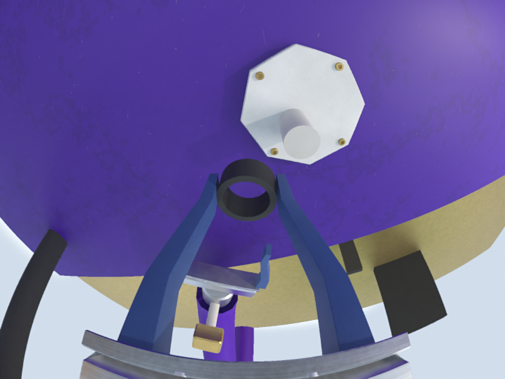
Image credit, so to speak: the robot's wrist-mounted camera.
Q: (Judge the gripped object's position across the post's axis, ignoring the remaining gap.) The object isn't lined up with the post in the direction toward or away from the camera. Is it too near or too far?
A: Too far

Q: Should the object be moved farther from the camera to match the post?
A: No
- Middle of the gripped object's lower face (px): (248, 181)
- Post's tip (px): (302, 143)
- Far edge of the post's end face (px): (303, 159)
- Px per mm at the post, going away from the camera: 1.4
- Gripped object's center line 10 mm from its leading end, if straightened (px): (247, 192)
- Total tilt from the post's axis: 2 degrees
